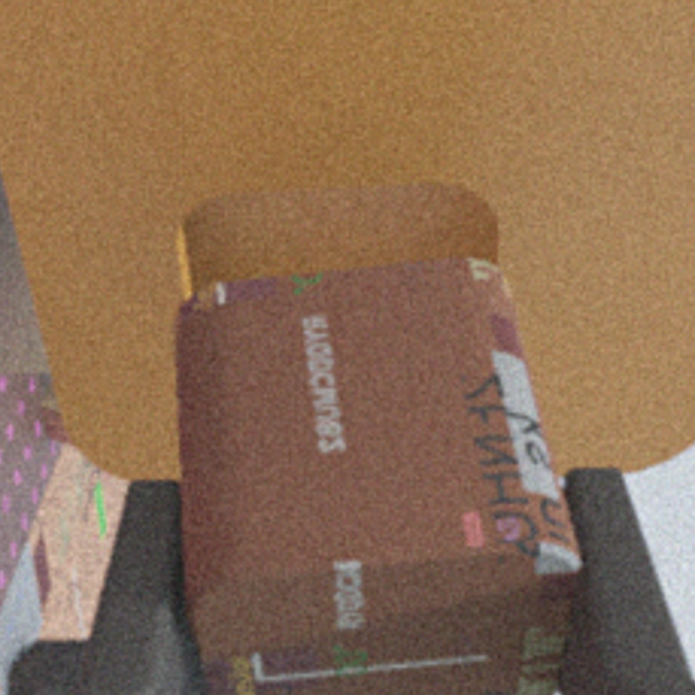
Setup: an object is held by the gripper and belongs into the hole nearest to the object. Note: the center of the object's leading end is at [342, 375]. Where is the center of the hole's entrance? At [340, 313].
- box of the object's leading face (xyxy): [172, 251, 505, 478]
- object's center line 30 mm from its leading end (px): [383, 650]
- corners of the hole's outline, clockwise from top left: [169, 196], [501, 179], [490, 417], [204, 425]
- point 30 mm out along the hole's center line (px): [343, 520]
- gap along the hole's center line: 16.8 mm
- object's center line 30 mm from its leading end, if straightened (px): [347, 625]
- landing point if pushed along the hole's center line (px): [341, 267]
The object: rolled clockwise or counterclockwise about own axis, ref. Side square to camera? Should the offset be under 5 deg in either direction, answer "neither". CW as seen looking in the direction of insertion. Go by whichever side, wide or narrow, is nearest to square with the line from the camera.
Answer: neither
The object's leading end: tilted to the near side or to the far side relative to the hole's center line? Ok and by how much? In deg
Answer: near side, 8 deg
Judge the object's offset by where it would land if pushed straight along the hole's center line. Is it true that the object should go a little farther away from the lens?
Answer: Yes
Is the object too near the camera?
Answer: Yes
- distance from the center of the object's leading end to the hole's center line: 6.5 mm
